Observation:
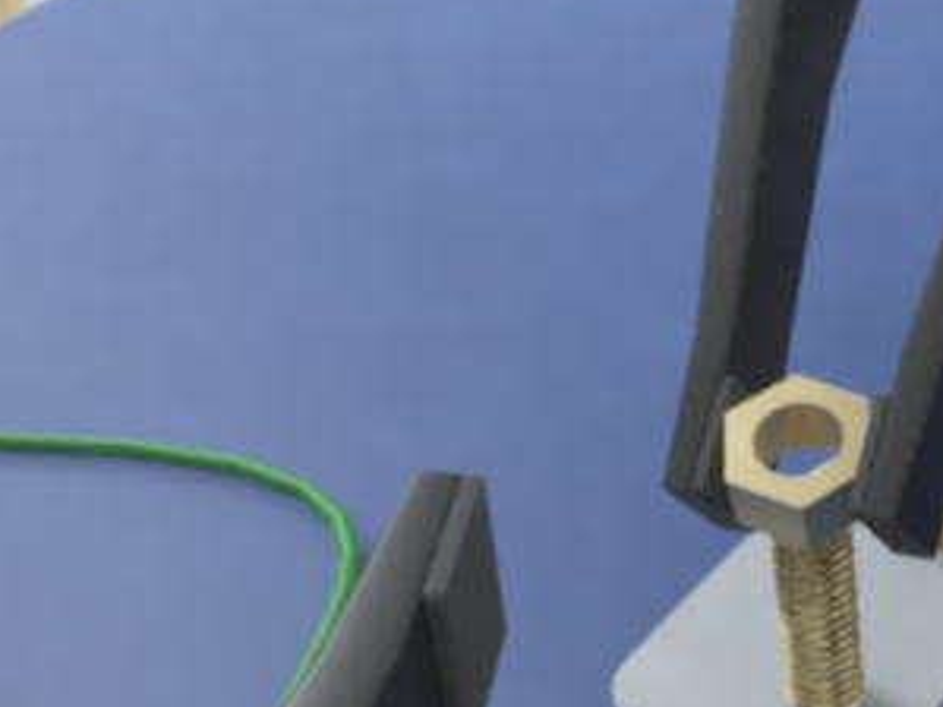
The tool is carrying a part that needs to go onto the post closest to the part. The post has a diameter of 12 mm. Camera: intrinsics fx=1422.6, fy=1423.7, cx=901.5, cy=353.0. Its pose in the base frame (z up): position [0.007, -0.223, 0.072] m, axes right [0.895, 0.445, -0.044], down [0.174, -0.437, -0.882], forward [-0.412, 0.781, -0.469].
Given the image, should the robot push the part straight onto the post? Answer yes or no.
No. Tilt the part's tail end 4 degrees right and 21 degrees to the far side, pivoting on its bottom. Then slide it straight on.
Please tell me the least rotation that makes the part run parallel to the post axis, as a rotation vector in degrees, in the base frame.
[-20, -8, 0]
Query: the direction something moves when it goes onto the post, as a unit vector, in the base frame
[0.00, 0.00, -1.00]
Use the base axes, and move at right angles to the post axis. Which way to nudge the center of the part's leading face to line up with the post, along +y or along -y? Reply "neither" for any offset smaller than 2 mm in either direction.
neither
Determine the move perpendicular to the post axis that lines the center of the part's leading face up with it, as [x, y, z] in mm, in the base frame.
[0.0, 0.1, 0.0]
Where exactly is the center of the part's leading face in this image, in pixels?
[806, 483]
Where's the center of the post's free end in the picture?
[810, 522]
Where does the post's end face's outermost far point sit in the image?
[808, 500]
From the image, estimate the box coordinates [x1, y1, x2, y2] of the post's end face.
[769, 499, 851, 546]
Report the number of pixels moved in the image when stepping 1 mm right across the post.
7.2
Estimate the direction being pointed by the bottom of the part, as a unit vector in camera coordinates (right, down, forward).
[0.07, 0.64, 0.76]
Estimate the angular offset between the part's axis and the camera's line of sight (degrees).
36
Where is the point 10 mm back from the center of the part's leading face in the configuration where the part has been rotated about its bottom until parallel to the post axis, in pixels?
[801, 420]
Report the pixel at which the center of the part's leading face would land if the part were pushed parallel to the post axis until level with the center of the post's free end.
[810, 523]
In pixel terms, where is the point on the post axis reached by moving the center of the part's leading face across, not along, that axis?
[806, 482]
